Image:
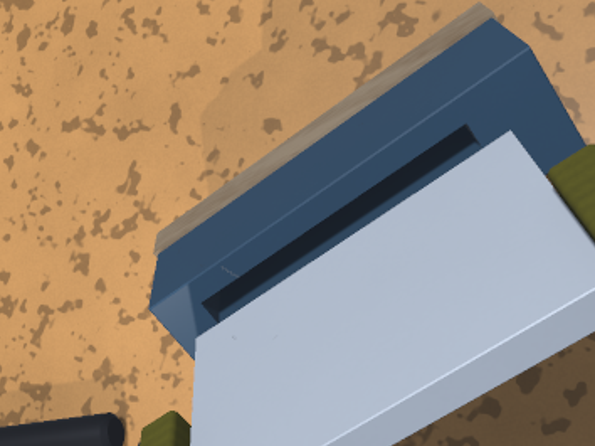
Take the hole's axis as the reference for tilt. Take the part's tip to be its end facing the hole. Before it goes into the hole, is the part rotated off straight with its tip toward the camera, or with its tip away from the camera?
It's rotated with its tip toward the camera.
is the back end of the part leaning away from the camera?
yes
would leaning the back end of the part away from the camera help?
no
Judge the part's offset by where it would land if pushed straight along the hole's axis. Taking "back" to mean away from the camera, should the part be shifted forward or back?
back
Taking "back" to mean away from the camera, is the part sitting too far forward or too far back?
too far forward
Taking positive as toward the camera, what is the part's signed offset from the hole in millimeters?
+7.8 mm
